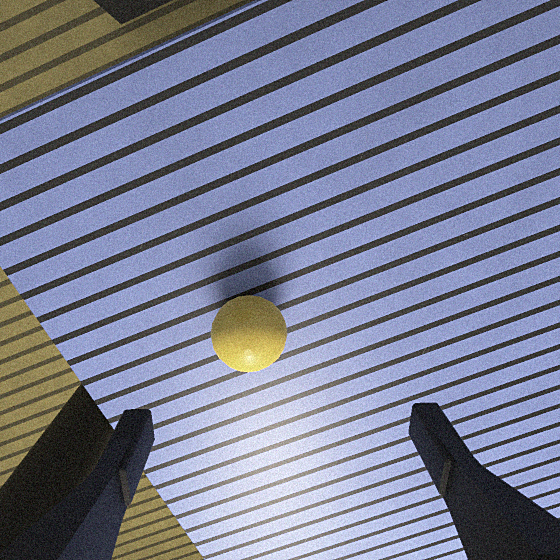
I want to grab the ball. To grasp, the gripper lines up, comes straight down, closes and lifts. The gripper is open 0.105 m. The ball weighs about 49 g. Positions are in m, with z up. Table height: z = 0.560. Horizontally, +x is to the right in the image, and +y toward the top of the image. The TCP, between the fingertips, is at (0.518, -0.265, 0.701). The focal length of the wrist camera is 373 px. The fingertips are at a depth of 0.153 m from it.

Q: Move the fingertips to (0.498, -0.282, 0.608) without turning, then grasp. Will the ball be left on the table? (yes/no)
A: yes

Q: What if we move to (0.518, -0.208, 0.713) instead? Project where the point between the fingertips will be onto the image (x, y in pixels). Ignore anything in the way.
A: (286, 307)

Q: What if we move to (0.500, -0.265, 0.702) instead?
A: (239, 425)

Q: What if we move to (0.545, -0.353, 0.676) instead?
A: (329, 519)

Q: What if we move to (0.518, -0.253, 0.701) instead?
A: (283, 398)

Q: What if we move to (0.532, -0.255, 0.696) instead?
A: (316, 393)

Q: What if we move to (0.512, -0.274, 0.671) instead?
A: (269, 396)

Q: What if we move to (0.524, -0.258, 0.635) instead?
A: (288, 332)

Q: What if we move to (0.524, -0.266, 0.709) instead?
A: (301, 438)
